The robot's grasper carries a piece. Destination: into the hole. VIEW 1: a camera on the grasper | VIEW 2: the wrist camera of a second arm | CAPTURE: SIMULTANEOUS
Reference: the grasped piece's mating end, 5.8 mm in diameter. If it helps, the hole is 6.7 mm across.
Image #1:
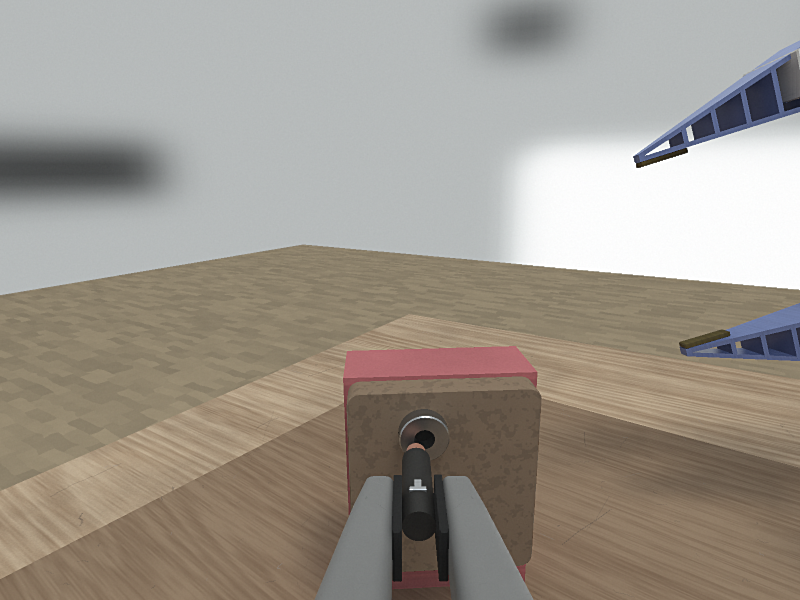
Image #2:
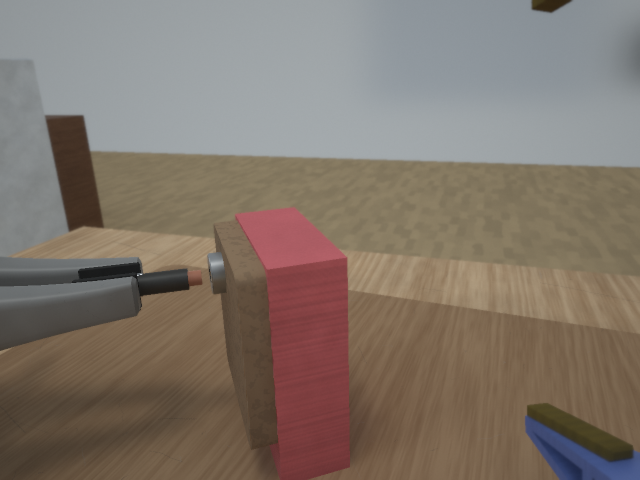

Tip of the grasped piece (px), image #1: [415, 451]
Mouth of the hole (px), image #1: [424, 439]
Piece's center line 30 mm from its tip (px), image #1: [418, 515]
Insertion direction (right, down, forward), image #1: [-0.05, -0.24, 0.97]
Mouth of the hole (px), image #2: [210, 274]
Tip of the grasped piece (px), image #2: [201, 277]
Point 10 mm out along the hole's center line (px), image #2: [183, 278]
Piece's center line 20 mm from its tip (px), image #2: [147, 284]
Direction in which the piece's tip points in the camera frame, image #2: [0.97, -0.11, 0.24]
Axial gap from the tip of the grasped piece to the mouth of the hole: 3.1 mm
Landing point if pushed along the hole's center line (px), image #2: [209, 276]
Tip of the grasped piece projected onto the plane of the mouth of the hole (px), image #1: [414, 445]

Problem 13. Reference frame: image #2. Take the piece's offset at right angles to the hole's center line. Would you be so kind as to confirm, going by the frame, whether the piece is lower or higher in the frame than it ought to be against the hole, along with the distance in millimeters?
Lower, 0.7 mm

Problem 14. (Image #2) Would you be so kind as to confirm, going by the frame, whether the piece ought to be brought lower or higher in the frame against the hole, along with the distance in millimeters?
Higher, 0.7 mm

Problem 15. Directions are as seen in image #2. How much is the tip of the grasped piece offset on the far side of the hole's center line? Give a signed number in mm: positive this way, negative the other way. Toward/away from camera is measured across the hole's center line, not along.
+3.6

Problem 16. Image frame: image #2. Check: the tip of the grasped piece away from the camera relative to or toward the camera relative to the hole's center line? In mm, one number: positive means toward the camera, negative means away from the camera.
-3.6

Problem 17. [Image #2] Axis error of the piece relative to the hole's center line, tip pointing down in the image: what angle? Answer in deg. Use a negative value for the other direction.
+1

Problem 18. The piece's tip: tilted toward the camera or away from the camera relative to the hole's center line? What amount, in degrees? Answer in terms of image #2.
Toward, 3°

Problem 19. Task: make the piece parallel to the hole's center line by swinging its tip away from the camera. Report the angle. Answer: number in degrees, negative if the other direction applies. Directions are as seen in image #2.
+3

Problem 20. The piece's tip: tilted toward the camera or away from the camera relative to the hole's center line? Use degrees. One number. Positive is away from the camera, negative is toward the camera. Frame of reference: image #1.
+1

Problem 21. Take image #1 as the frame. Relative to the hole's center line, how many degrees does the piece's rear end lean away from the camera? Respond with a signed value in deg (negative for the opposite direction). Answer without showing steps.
-1

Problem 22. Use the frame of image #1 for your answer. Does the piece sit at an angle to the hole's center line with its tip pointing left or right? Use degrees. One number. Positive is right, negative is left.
+3
